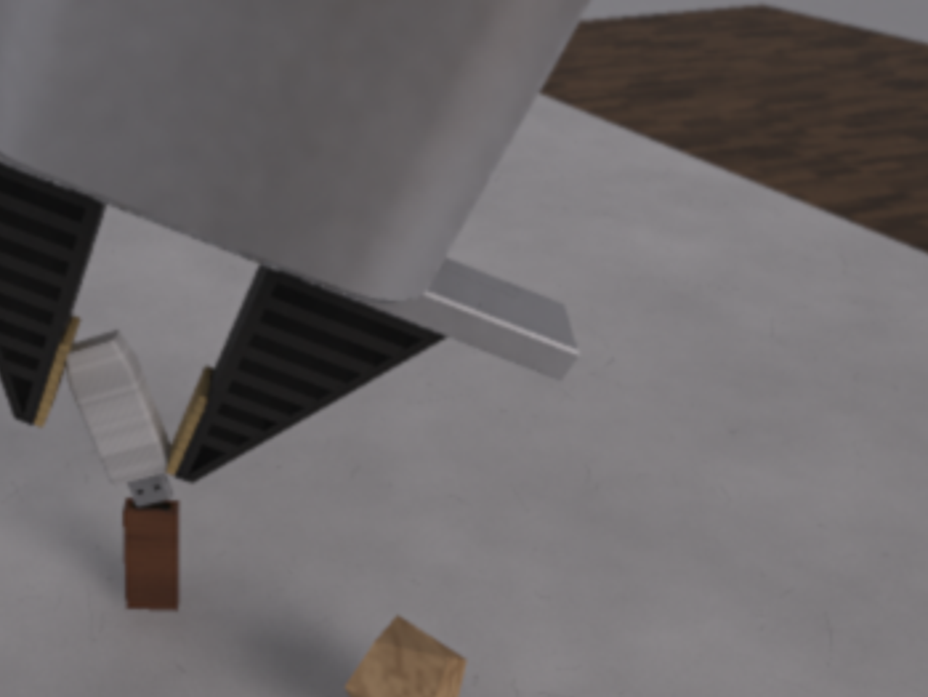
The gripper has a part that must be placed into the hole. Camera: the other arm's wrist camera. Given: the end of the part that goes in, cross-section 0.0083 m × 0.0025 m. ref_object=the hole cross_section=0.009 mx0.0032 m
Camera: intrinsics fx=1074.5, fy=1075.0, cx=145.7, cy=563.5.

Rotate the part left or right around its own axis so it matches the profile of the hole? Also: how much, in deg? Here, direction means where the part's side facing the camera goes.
Can't tell exactly from this view: somewhere between 16.0° left and 12.0° right. I'd look again from closer, or from another side.

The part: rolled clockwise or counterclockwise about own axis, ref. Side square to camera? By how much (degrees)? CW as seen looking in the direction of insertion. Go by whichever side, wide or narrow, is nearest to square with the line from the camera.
Can't tell exactly from this view: somewhere between 33.0° clockwise and 5.0° clockwise. A closer look or another angle would help.

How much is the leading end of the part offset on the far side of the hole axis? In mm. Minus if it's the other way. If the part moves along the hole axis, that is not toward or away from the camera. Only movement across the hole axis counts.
-4.8

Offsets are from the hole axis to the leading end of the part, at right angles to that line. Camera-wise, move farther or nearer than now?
Farther

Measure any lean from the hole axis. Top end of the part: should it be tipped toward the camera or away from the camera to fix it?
toward

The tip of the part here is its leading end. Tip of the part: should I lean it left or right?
Left.

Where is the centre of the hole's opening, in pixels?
(151, 505)

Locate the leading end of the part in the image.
(155, 500)

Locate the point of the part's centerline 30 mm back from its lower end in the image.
(101, 367)

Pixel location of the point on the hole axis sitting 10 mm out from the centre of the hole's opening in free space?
(150, 464)

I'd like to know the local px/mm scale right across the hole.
4.8

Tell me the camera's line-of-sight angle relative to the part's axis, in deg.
64.8°

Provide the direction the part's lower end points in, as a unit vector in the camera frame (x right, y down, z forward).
[0.34, 0.81, 0.47]

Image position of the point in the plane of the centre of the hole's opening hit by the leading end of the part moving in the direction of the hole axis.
(155, 518)

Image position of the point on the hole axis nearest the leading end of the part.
(151, 487)

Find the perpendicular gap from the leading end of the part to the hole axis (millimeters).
4.9 mm
